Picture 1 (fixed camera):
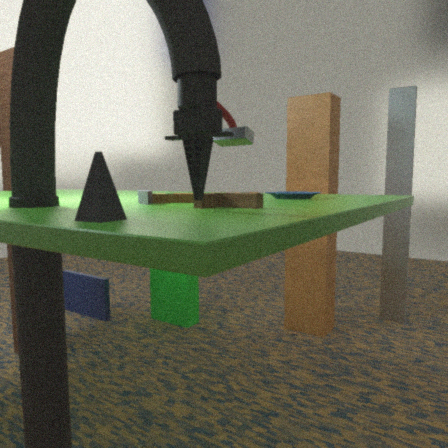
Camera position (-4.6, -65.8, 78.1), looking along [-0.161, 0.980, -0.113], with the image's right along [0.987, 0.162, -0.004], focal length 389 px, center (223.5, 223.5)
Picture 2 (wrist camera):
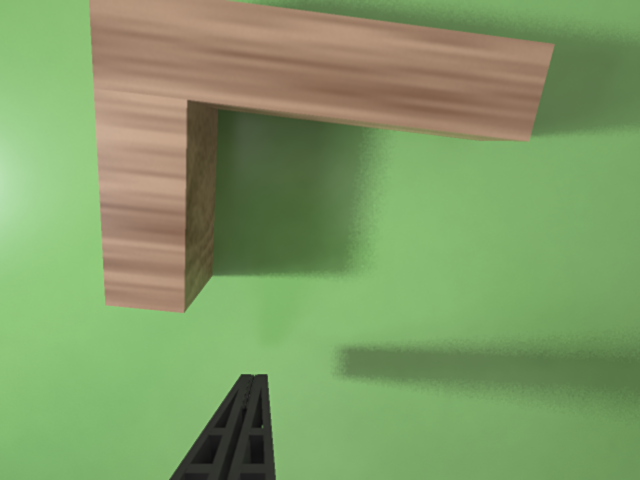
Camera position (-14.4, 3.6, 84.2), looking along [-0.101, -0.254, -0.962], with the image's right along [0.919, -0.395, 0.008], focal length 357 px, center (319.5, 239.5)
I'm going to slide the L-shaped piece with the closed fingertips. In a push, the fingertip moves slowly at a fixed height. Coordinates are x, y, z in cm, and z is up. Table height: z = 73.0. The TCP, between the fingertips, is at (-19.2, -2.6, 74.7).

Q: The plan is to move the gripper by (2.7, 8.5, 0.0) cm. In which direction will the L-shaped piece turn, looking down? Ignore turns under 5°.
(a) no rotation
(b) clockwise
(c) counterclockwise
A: b
